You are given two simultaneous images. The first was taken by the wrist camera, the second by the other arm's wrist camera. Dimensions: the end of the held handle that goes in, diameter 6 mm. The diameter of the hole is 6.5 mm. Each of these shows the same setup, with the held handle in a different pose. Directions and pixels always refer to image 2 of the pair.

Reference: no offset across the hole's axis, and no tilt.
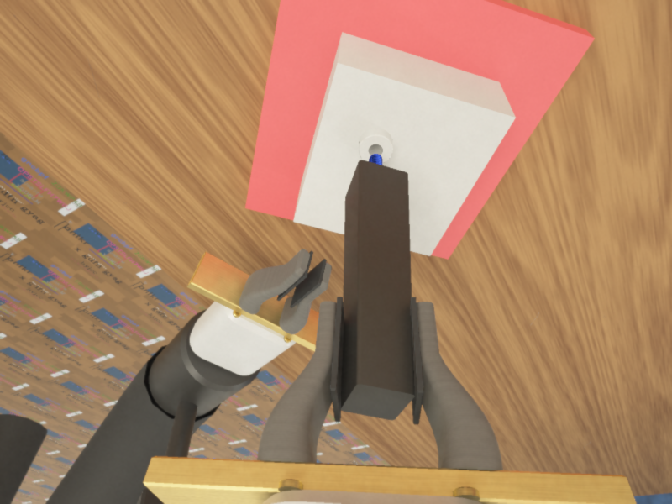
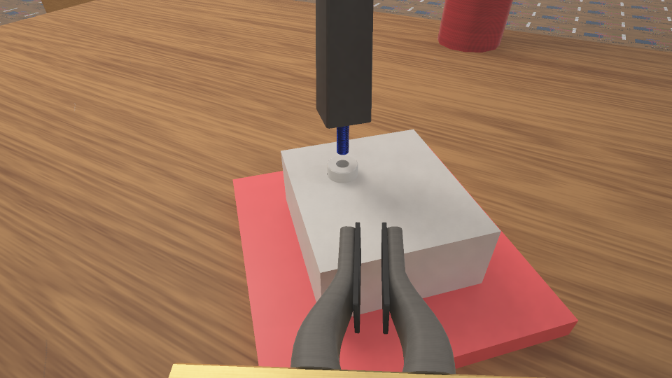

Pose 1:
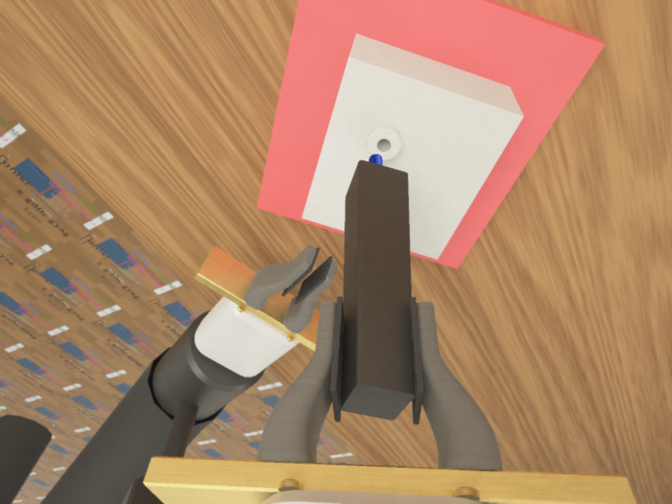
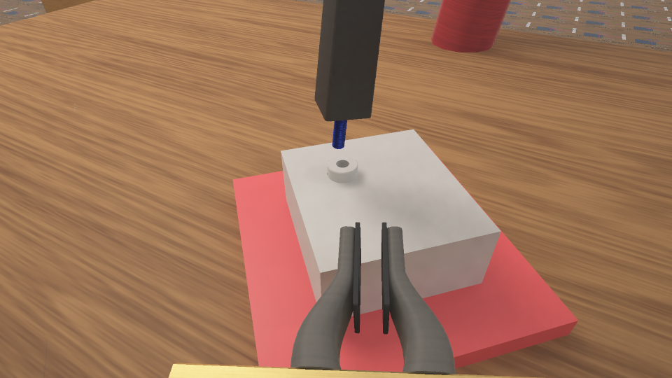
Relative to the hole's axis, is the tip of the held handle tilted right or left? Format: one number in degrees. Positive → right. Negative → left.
-5
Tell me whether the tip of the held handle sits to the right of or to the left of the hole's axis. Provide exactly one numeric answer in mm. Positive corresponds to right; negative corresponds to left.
-2.2

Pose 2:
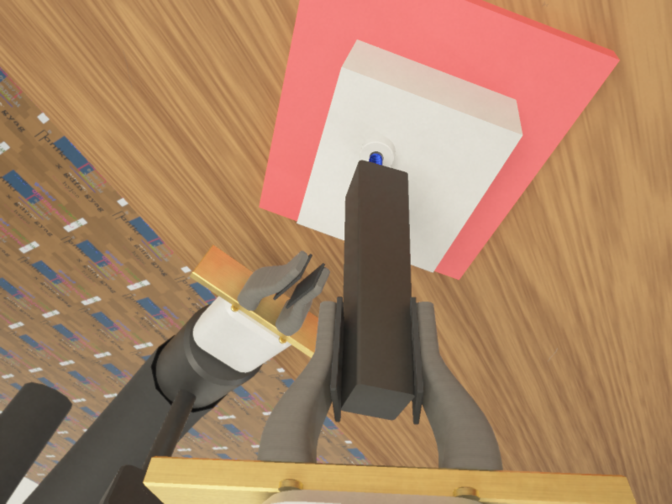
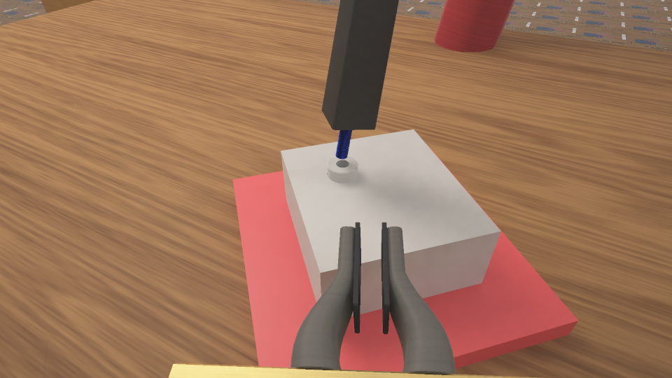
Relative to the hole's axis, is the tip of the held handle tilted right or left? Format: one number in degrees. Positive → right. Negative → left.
-8
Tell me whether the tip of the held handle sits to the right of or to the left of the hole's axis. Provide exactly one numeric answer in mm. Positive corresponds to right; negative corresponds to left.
-0.6

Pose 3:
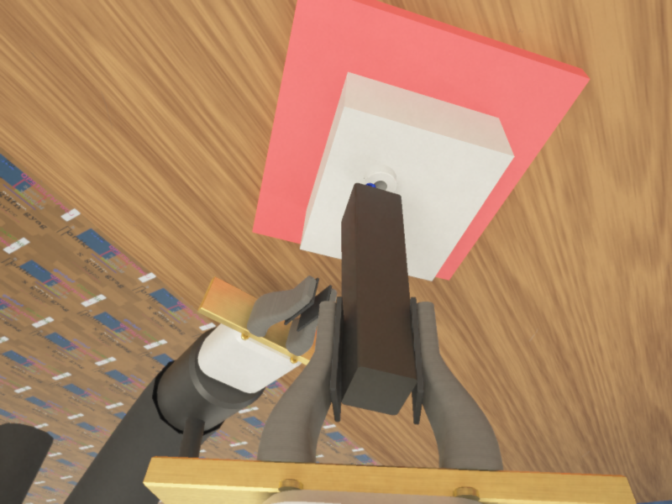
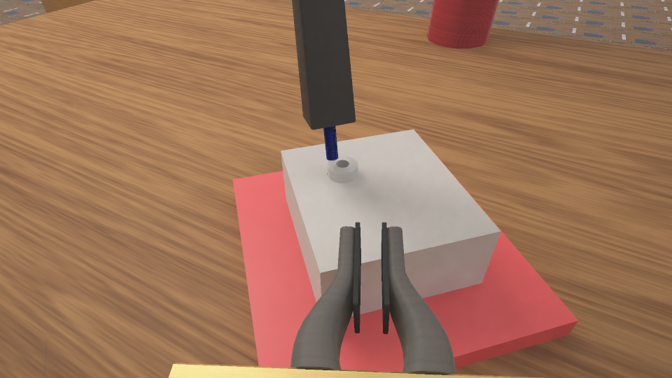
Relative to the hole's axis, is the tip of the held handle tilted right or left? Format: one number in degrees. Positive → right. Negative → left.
+4
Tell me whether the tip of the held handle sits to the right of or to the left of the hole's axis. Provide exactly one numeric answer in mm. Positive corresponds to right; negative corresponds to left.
-5.0

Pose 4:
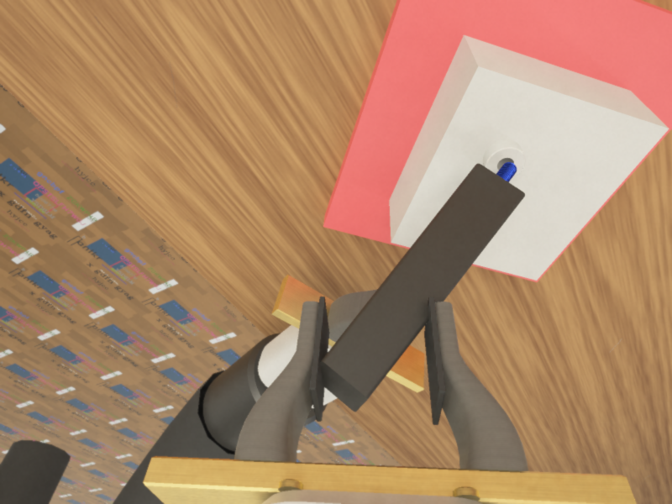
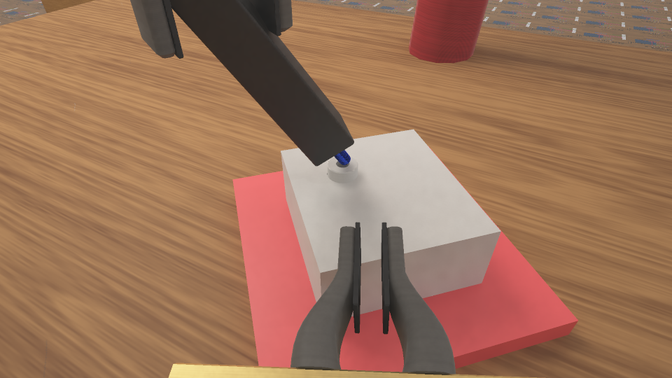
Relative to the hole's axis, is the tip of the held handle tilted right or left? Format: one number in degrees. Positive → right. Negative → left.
+24
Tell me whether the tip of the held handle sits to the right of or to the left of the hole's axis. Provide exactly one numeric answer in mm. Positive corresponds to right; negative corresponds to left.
+1.3

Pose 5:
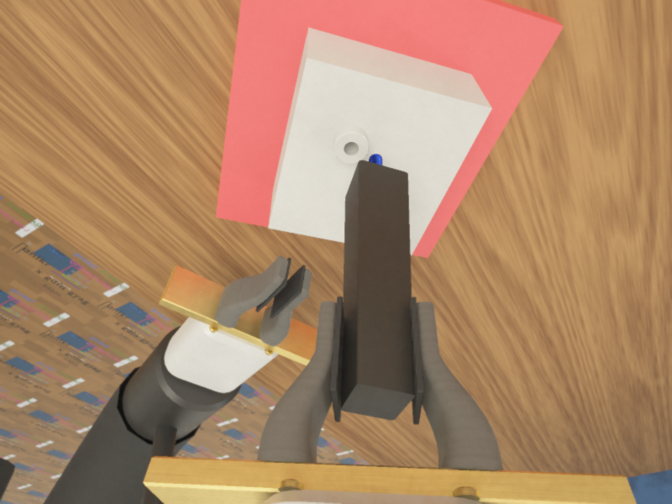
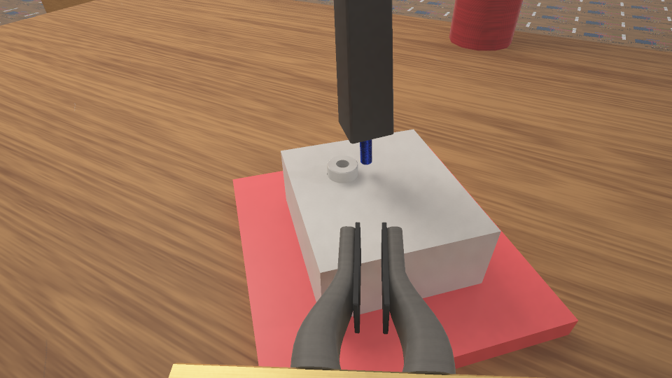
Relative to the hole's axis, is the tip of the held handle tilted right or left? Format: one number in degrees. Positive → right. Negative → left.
+4
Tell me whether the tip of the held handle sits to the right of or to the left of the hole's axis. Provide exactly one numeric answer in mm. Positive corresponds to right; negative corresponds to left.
+11.6
